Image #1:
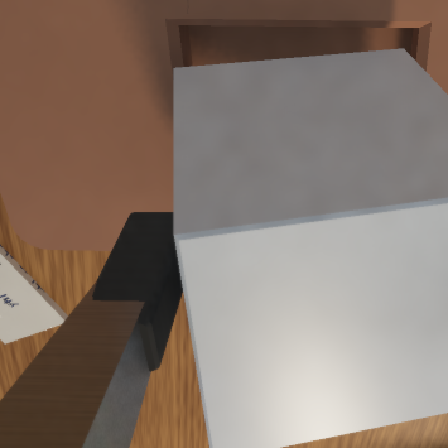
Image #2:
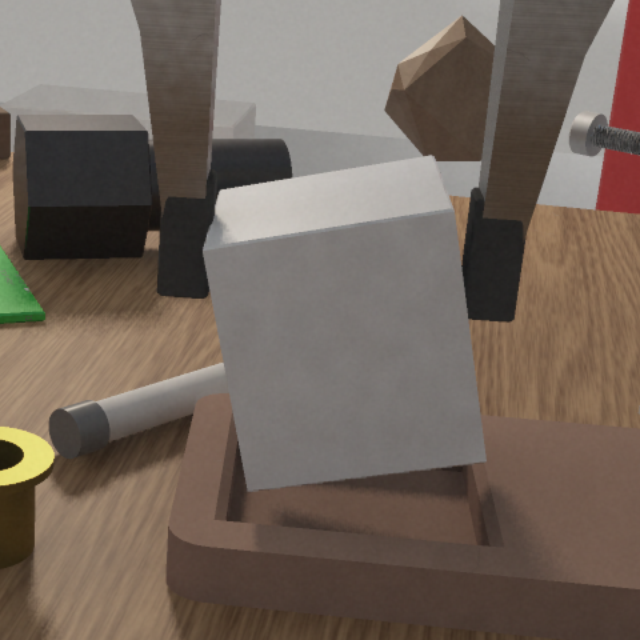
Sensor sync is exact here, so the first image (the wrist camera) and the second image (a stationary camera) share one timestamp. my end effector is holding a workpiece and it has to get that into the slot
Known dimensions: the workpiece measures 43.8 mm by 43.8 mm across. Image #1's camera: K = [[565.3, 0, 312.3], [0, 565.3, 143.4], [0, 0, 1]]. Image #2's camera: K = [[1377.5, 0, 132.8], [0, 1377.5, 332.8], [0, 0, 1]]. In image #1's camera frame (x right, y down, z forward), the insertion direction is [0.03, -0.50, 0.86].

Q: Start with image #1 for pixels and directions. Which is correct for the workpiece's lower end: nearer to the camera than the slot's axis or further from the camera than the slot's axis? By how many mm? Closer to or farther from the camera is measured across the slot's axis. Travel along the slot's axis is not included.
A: Nearer, 0.4 mm

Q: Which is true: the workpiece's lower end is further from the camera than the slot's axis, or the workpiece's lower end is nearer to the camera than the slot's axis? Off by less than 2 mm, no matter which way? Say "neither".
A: neither

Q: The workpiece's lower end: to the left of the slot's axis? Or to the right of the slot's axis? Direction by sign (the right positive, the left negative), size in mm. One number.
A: -0.5
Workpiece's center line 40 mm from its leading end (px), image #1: (343, 295)
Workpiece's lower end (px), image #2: (362, 431)
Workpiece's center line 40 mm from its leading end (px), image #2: (331, 239)
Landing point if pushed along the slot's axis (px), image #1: (296, 134)
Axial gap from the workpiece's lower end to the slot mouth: 9.0 mm
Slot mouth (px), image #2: (355, 470)
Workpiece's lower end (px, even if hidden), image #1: (294, 155)
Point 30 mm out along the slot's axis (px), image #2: (369, 331)

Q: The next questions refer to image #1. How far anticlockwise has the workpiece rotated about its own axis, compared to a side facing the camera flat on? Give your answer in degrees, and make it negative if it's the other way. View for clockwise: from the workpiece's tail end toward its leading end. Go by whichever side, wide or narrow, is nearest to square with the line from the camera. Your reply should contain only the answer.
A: -15
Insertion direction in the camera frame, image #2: [-0.04, 0.94, 0.35]
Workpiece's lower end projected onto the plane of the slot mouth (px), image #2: (357, 472)
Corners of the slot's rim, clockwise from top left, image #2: (241, 412), (467, 431), (492, 541), (225, 515)
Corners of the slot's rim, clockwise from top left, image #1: (176, 28), (420, 31), (400, 225), (200, 221)

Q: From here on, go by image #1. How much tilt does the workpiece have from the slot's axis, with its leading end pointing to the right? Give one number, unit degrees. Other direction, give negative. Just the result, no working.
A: -14

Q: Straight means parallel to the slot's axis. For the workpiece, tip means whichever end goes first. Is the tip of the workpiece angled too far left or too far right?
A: Too far left
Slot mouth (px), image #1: (299, 136)

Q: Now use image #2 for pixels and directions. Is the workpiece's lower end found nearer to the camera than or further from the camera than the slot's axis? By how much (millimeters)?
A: Nearer, 0.4 mm
